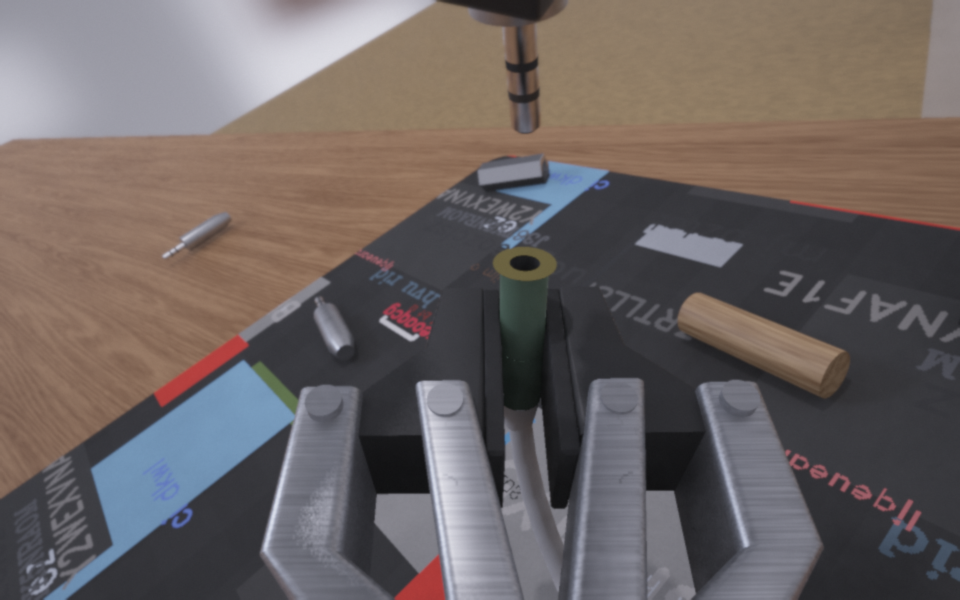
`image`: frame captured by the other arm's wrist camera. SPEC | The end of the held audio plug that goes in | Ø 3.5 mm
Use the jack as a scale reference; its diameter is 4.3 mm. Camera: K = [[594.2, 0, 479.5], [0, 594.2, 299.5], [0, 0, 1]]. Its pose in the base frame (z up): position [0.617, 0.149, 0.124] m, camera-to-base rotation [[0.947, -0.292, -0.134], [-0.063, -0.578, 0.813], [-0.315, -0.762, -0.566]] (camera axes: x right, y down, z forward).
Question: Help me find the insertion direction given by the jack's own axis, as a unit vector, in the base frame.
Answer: [-0.31, 0.00, -0.95]

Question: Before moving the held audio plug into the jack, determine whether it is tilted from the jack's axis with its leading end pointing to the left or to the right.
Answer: Right

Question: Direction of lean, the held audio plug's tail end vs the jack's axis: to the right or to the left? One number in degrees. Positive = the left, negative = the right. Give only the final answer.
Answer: 5

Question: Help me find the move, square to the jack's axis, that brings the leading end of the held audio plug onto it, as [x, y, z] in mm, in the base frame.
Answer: [0.8, 2.4, -0.2]

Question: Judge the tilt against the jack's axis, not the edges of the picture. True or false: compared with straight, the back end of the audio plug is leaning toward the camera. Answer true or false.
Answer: true

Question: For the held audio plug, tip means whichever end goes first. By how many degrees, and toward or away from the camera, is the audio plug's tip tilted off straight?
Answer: 14 degrees, away from the camera.

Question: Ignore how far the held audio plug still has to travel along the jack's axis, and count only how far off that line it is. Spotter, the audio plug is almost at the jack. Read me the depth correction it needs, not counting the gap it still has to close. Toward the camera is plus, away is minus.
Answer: -2.5 mm

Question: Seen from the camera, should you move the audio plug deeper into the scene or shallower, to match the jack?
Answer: Deeper

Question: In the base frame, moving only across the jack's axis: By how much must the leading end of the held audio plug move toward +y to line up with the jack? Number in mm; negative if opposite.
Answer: 2.4

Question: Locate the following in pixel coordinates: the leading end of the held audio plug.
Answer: [526, 128]

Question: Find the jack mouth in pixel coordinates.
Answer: [524, 263]

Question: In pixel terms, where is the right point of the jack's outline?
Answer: [540, 263]

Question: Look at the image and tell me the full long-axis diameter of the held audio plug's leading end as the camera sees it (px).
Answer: 21 px

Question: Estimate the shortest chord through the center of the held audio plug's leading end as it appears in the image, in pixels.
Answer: 12 px

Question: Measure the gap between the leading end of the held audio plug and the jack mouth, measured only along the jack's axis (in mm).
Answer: 20.0 mm

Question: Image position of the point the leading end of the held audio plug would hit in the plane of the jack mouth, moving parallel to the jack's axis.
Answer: [521, 272]
